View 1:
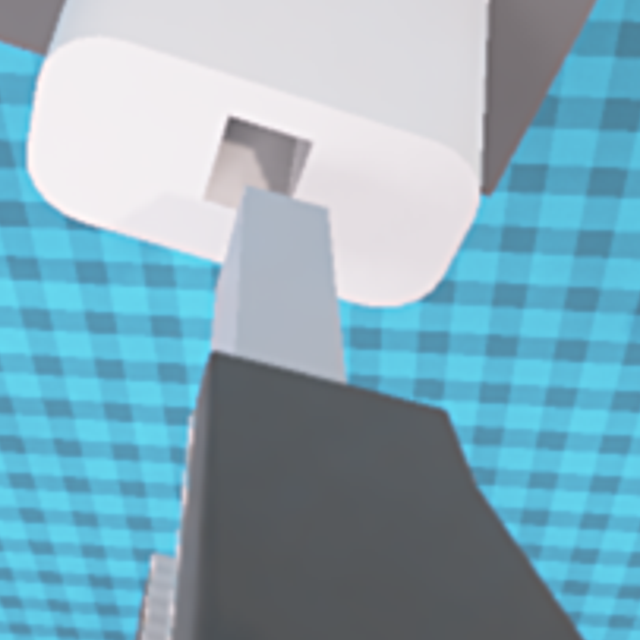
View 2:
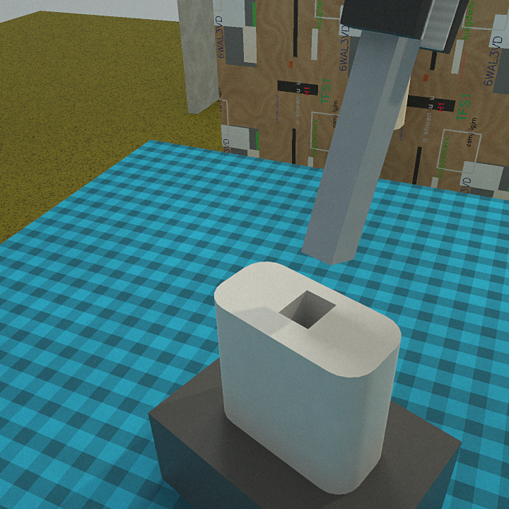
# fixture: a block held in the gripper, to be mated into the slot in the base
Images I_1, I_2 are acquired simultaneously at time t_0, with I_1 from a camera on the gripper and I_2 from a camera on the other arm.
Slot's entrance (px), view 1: (256, 171)
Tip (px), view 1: (271, 247)
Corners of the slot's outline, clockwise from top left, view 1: (227, 113), (314, 141), (283, 224), (201, 199)
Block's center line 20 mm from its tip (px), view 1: (271, 304)
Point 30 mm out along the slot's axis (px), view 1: (230, 310)
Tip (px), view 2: (327, 256)
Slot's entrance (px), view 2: (307, 308)
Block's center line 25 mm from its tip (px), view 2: (348, 184)
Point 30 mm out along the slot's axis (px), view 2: (310, 238)
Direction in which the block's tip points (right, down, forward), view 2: [-0.23, 0.92, 0.32]
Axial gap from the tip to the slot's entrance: 21.6 mm
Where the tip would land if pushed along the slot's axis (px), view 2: (324, 305)
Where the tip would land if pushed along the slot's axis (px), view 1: (288, 149)
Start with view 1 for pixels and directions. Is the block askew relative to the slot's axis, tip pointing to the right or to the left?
Left
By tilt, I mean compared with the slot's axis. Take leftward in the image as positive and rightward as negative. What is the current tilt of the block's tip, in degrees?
3°
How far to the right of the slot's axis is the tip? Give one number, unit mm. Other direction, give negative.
4.1
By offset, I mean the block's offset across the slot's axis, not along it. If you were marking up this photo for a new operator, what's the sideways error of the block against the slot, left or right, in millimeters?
Right, 4.1 mm
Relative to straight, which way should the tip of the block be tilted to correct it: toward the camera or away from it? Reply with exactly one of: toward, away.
toward
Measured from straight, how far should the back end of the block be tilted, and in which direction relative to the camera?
22°, away from the camera
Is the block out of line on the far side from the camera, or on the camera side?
On the camera side, 5.1 mm.
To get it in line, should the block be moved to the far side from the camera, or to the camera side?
To the far side from the camera, 5.1 mm.
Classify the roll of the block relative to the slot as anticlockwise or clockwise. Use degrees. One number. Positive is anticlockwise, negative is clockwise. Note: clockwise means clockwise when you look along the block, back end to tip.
2
